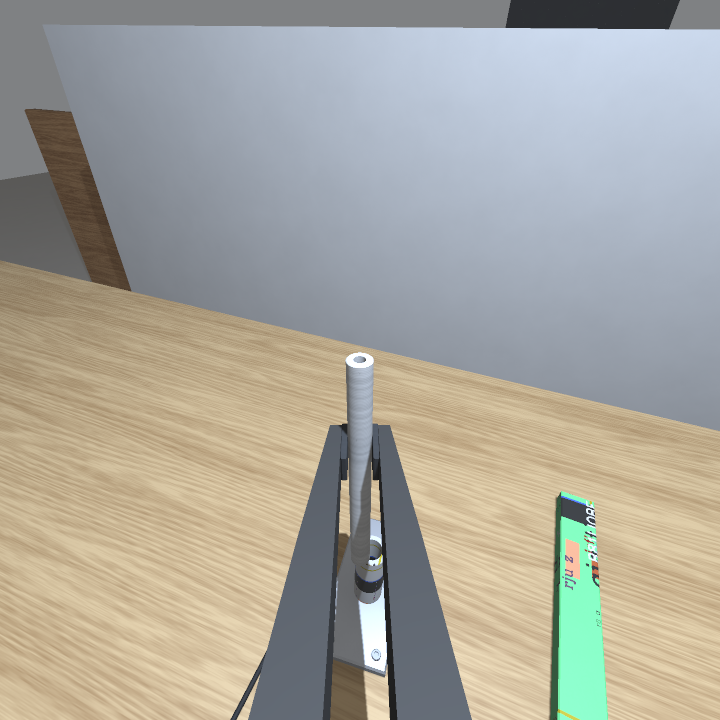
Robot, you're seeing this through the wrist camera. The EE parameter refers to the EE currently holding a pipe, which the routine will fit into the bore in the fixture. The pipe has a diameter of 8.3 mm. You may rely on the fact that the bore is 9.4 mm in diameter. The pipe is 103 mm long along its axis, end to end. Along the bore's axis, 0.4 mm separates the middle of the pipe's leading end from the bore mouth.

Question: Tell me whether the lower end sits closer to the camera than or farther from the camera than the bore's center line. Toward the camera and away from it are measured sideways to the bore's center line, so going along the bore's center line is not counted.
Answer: closer
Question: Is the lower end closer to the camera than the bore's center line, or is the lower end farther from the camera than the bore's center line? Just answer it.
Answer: closer
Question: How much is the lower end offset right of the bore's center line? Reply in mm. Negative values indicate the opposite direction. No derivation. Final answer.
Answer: -5
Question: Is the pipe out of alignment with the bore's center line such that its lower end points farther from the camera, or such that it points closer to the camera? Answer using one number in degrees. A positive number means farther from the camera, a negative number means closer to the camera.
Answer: -3
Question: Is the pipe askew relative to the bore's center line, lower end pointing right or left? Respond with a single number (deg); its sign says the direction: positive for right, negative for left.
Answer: +3
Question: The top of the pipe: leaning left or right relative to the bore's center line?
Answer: left
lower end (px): [360, 556]
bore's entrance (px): [371, 549]
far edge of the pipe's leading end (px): [361, 547]
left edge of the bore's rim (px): [361, 548]
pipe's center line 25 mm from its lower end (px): [360, 521]
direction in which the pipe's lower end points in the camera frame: [0.00, 0.84, 0.54]
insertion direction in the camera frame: [-0.04, 0.81, 0.58]
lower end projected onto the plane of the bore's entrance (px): [360, 557]
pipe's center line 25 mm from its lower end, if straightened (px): [362, 524]
